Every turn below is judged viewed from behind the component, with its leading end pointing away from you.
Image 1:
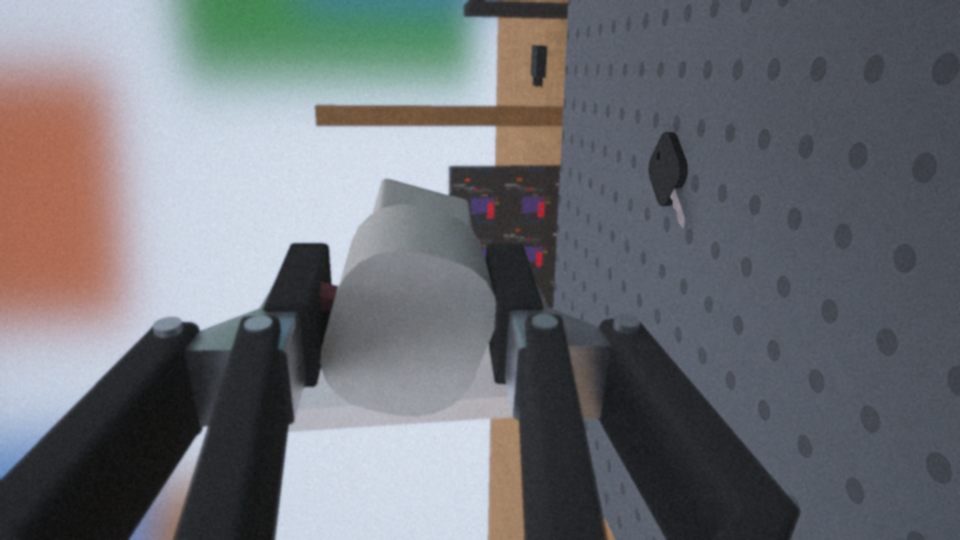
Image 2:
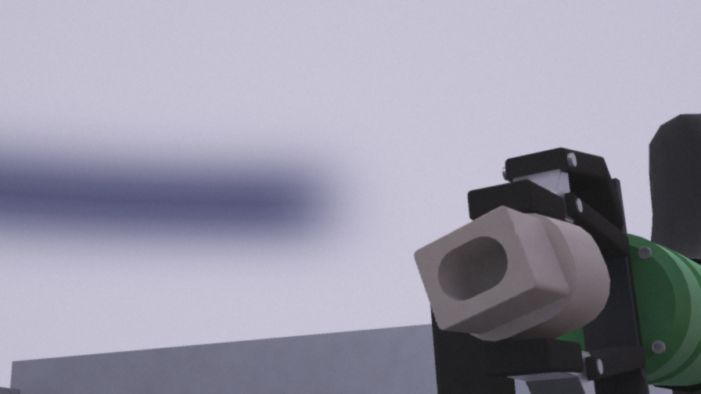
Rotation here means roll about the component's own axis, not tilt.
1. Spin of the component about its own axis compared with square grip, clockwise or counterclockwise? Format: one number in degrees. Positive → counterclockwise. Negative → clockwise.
-16.0

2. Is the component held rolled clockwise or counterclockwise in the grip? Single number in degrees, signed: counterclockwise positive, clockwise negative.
-16.0
